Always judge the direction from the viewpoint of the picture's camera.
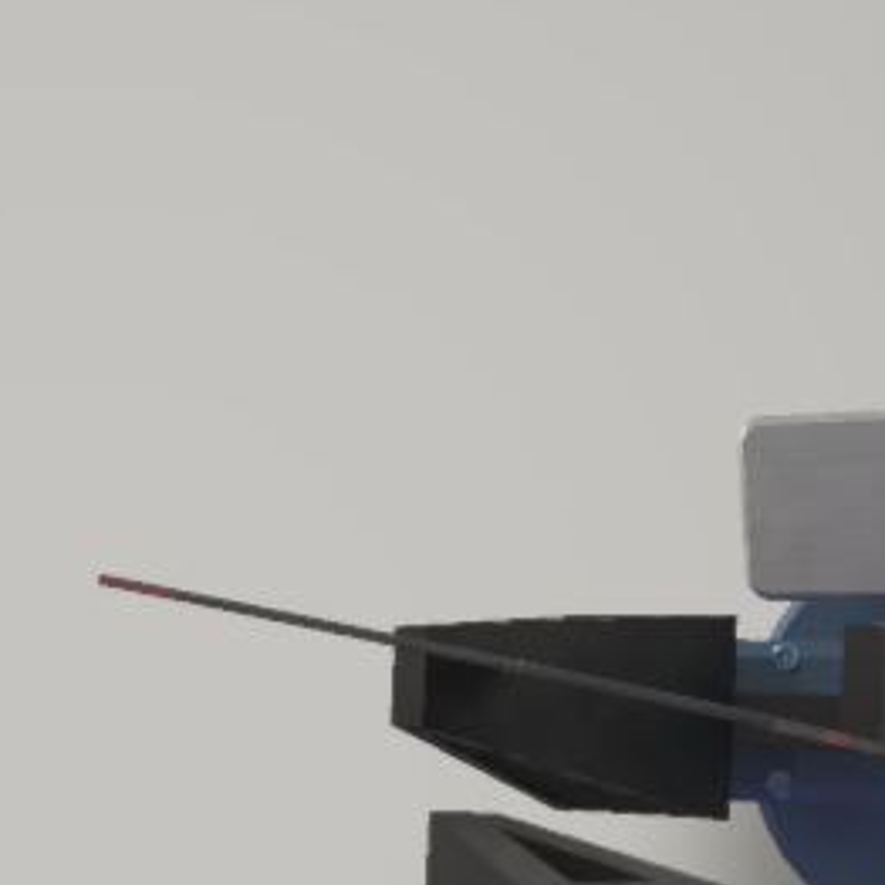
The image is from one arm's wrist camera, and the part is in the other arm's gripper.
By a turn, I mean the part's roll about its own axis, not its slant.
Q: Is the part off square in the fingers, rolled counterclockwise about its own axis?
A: no
